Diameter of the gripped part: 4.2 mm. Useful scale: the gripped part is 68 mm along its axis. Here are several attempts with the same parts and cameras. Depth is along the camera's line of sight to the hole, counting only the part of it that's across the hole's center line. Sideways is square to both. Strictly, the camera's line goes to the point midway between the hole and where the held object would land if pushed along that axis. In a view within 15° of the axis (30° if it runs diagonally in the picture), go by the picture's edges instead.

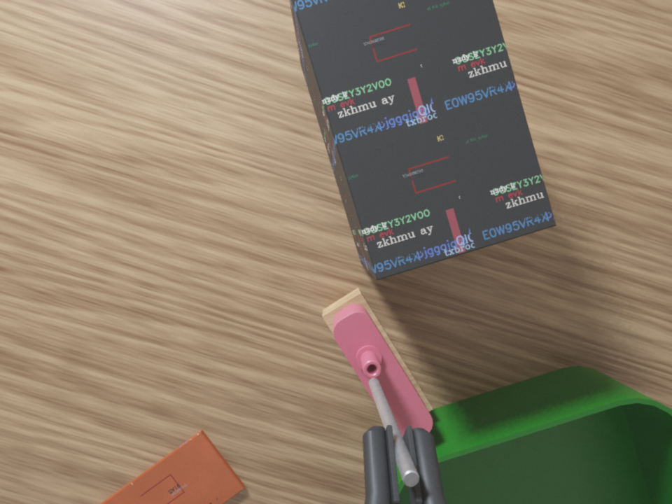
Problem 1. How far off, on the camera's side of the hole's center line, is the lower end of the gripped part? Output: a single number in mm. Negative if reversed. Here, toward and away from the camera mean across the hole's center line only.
0.9
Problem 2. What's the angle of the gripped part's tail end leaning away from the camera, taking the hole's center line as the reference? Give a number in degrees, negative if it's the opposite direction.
1
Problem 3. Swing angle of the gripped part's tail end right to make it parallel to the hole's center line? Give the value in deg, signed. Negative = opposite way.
-2
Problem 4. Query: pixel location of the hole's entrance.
(372, 369)

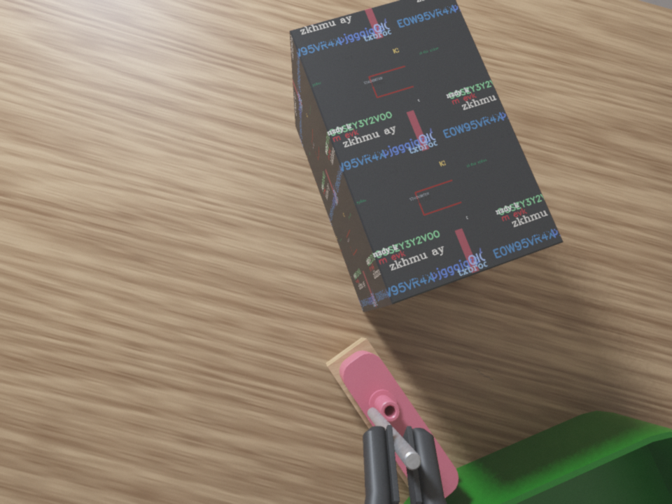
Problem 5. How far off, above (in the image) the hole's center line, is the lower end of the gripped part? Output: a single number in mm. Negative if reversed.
0.2
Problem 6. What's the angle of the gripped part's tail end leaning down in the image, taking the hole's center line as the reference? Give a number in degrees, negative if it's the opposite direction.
-1
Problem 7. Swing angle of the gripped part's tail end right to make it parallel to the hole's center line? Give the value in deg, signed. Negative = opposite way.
0
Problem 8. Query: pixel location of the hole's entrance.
(390, 411)

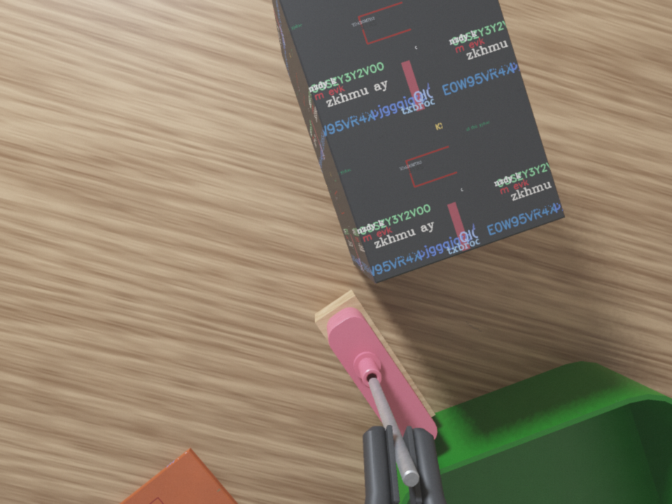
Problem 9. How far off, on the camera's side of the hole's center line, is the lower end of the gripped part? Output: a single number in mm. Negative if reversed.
0.0
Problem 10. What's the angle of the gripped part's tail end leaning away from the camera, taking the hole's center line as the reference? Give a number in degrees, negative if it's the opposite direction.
0
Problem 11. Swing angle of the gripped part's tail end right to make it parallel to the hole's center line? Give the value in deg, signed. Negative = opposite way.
0
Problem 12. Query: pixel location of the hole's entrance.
(372, 378)

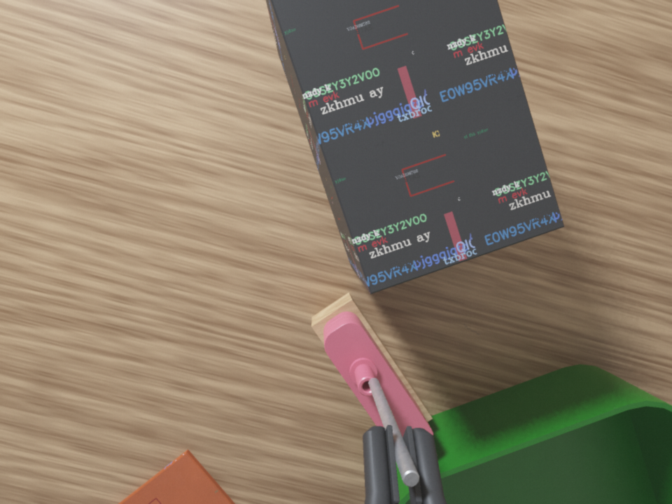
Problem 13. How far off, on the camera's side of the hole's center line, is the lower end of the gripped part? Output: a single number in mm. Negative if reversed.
2.2
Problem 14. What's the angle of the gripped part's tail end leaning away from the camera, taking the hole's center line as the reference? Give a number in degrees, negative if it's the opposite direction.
-1
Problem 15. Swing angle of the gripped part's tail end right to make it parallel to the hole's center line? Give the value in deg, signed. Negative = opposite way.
-1
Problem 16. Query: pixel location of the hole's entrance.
(367, 386)

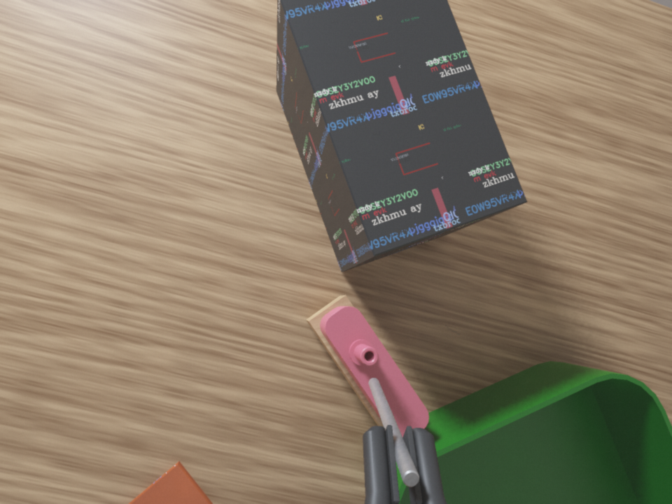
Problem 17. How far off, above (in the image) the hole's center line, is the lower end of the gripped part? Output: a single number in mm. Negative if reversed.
-8.4
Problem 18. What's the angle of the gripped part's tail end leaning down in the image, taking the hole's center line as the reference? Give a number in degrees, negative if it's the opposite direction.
10
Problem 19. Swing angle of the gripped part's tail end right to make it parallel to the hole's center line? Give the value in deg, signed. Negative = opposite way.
5
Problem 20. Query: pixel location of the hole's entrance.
(369, 356)

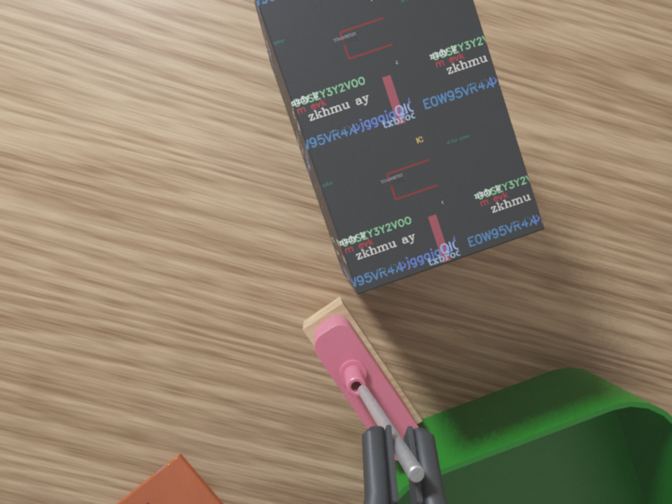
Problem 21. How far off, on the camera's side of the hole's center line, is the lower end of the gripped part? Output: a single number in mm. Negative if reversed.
0.9
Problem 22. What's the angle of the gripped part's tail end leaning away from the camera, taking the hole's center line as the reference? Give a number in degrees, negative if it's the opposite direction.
-2
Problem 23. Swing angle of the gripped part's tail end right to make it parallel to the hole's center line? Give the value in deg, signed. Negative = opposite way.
-6
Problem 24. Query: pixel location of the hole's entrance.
(356, 387)

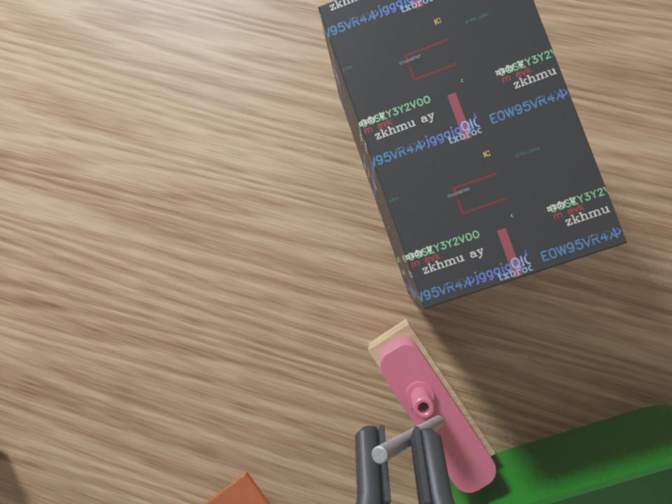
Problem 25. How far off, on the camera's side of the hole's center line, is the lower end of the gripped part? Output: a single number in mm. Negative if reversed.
-3.8
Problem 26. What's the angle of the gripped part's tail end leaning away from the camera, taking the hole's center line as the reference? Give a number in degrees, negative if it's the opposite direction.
-18
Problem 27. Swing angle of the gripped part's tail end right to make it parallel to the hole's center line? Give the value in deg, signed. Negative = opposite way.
15
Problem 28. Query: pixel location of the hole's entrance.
(423, 408)

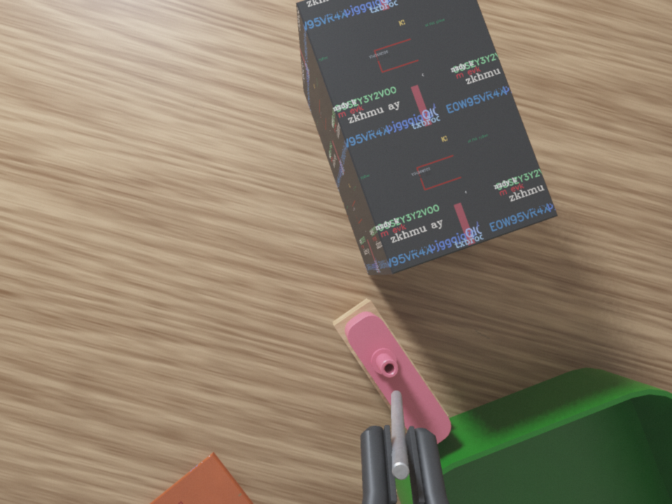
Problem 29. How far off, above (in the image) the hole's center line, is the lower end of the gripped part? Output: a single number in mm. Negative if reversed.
-6.4
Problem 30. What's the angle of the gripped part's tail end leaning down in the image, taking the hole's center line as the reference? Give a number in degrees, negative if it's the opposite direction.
0
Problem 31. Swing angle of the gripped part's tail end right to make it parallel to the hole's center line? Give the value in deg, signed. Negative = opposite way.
9
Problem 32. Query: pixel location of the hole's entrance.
(389, 368)
